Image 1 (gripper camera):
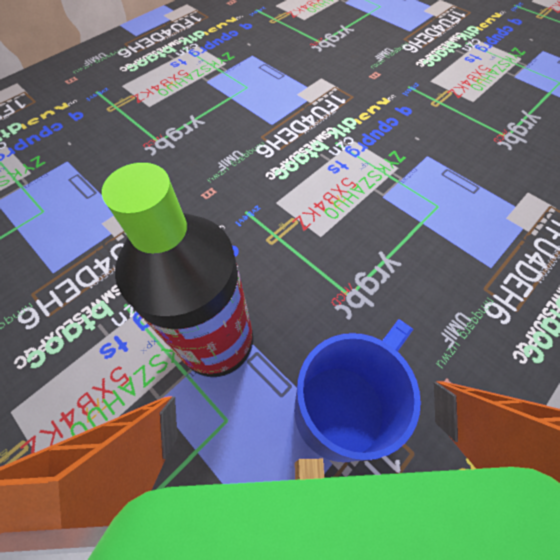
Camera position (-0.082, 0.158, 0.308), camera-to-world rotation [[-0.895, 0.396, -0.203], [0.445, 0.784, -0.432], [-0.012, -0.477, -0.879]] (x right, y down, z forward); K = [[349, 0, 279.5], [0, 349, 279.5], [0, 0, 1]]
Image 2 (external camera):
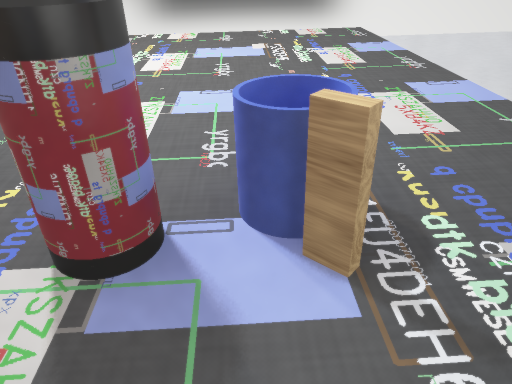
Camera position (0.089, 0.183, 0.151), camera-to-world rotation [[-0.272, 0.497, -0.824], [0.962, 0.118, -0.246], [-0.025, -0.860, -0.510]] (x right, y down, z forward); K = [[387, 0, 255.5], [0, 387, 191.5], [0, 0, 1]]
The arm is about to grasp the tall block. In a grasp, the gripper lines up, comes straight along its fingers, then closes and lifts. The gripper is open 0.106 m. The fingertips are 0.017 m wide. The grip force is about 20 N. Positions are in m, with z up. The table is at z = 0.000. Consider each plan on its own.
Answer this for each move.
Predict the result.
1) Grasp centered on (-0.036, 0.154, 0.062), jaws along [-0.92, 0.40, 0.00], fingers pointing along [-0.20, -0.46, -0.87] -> A finger hits the tall block on the way in.
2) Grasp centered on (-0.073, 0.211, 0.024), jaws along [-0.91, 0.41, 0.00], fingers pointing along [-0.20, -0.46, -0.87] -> The fingers miss it, and close on air.
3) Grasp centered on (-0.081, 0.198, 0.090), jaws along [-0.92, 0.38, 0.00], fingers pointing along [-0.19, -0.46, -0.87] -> The fingers miss it, and close on air.
